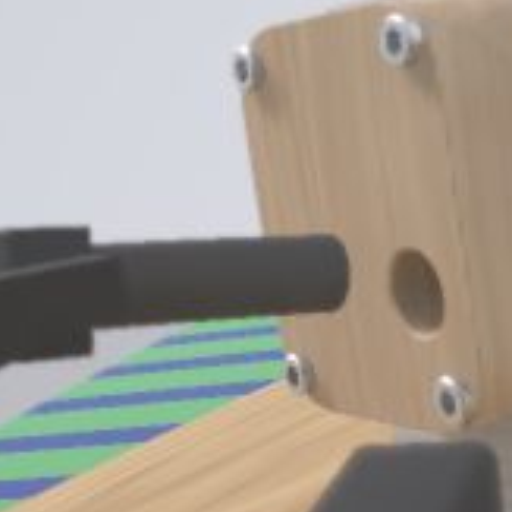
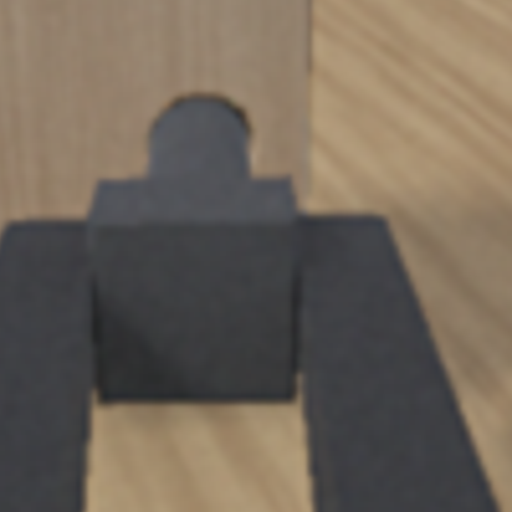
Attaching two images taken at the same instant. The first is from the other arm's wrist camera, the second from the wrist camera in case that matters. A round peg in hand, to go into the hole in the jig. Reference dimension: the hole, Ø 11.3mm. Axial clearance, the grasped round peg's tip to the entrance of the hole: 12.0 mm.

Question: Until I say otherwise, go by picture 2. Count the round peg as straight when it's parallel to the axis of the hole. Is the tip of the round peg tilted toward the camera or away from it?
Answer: away
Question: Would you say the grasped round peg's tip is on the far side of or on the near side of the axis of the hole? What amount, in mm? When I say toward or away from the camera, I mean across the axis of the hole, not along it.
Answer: 5 mm to the near side
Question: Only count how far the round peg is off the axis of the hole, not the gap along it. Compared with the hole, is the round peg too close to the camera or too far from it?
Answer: Too close
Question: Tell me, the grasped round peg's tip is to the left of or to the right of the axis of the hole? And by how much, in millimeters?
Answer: 0 mm
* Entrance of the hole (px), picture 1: [415, 293]
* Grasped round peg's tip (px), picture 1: [329, 273]
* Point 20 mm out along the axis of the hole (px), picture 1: [284, 333]
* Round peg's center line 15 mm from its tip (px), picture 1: [221, 279]
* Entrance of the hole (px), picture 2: [202, 143]
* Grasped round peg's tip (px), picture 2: [199, 145]
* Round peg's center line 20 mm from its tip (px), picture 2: [198, 207]
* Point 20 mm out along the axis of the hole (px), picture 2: [204, 234]
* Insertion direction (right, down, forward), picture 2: [-0.01, -0.47, 0.88]
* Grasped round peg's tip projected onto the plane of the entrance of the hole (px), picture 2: [199, 97]
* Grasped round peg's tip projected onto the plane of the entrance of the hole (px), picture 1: [407, 251]
